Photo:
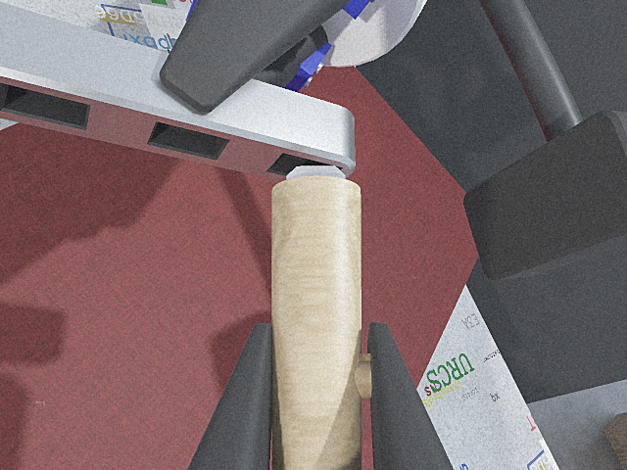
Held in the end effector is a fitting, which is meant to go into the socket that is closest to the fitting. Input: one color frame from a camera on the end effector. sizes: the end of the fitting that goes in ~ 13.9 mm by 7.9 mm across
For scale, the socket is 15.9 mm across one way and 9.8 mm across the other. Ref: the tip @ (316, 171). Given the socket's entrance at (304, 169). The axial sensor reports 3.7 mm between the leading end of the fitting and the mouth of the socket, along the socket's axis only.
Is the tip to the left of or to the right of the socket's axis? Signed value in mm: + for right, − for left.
3
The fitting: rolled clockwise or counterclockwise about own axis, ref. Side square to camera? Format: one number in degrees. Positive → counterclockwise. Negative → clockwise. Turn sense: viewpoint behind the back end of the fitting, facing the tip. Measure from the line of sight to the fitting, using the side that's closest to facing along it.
2
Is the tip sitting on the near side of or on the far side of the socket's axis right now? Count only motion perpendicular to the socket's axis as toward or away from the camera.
near side
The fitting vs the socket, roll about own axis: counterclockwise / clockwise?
counterclockwise
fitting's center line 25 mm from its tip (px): (316, 268)
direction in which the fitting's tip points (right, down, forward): [0.00, -0.93, 0.37]
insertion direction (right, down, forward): [0.00, -0.93, 0.37]
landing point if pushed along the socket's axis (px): (316, 157)
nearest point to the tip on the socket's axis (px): (304, 182)
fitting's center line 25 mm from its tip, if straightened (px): (316, 268)
